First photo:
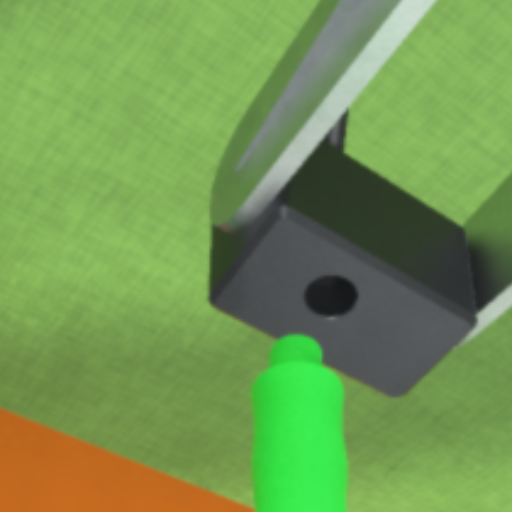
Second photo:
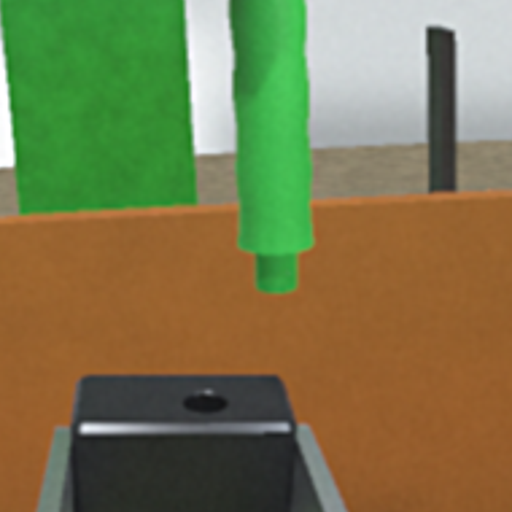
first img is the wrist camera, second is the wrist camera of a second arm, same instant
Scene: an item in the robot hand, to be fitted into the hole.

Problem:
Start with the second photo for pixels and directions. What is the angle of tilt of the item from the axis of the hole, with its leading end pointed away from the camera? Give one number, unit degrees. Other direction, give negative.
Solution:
-3
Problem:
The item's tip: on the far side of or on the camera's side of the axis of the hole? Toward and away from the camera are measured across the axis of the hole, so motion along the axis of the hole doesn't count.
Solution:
camera's side
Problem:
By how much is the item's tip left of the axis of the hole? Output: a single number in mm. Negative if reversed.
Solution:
-10.9
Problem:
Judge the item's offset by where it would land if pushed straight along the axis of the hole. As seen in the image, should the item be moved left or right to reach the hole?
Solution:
Left
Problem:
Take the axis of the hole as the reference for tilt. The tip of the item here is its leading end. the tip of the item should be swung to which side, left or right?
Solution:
left
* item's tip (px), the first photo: (295, 352)
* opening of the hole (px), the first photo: (330, 297)
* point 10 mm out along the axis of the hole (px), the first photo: (332, 344)
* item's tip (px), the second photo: (276, 287)
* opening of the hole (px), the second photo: (205, 402)
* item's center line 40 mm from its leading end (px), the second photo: (268, 30)
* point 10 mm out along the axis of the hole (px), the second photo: (206, 348)
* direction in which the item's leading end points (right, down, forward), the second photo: [0.06, 0.97, 0.25]
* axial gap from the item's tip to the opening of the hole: 22.7 mm
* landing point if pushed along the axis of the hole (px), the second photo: (269, 416)
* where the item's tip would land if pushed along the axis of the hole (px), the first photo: (294, 238)
